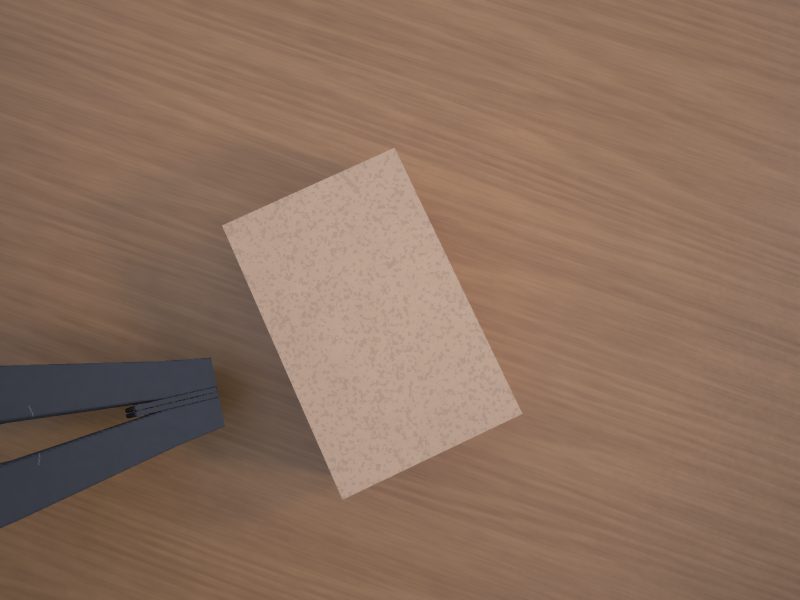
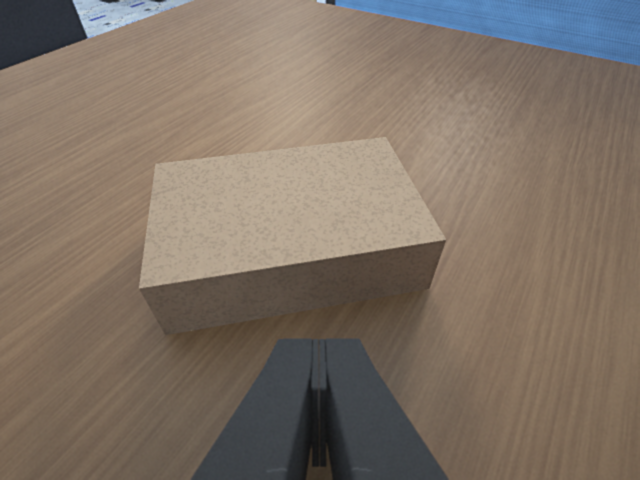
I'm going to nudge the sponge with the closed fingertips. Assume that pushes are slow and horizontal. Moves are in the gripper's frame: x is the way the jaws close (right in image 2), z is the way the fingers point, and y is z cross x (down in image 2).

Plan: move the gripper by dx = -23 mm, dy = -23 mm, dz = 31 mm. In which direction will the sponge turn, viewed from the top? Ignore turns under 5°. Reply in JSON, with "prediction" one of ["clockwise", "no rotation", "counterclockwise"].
{"prediction": "clockwise"}
